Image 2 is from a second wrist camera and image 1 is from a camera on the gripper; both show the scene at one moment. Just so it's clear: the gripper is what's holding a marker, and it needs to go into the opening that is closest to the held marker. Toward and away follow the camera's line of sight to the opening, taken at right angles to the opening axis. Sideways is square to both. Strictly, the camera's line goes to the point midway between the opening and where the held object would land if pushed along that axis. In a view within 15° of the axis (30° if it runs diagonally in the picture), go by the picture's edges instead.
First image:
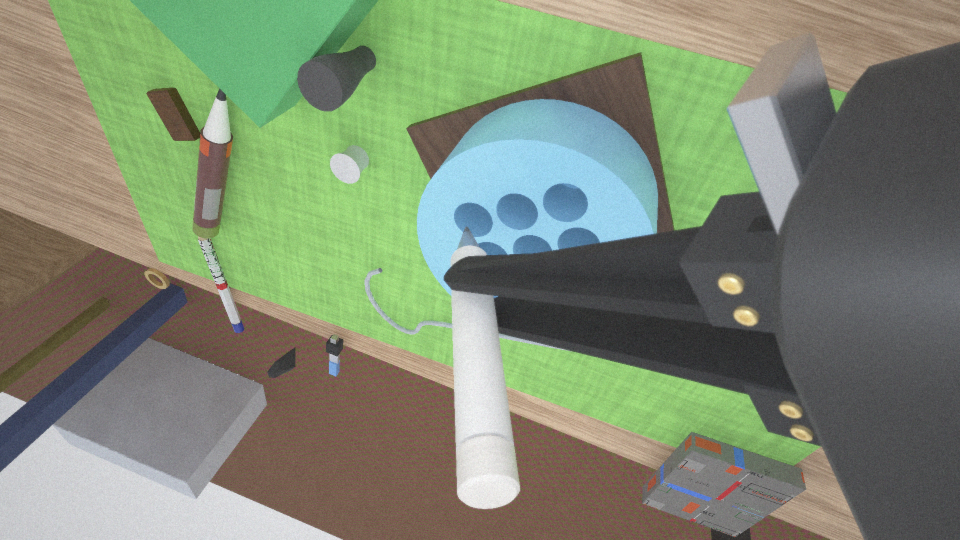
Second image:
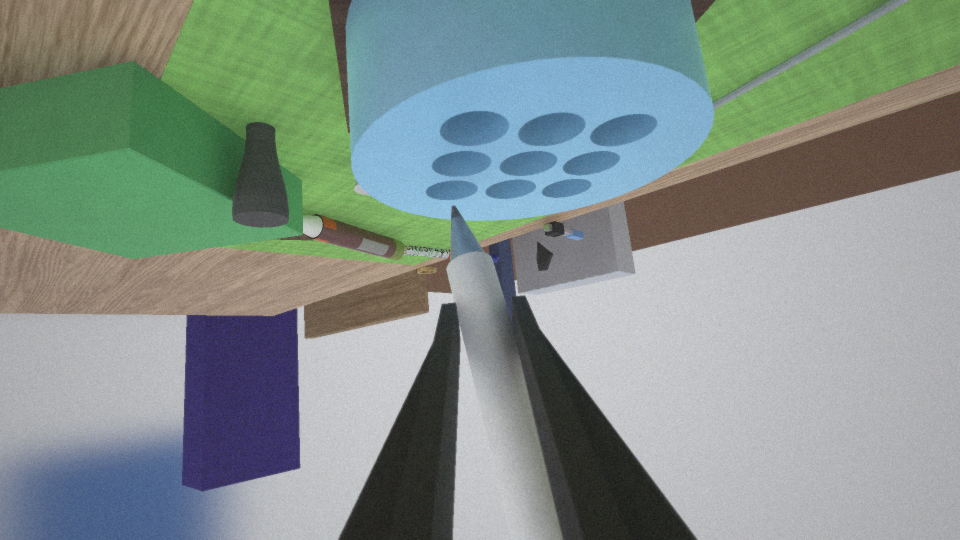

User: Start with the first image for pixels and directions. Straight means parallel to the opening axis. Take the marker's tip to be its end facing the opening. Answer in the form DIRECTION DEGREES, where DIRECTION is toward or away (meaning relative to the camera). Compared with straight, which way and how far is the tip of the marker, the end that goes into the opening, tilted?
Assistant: away 12
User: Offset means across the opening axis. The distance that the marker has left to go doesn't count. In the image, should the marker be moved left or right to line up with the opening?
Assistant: Right
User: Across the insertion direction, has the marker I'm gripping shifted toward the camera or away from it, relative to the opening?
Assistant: It has shifted away from the camera.
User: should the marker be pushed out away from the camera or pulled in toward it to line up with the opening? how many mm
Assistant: pulled in toward the camera, 1.5 mm
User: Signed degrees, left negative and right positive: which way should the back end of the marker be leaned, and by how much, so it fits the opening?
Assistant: -17°
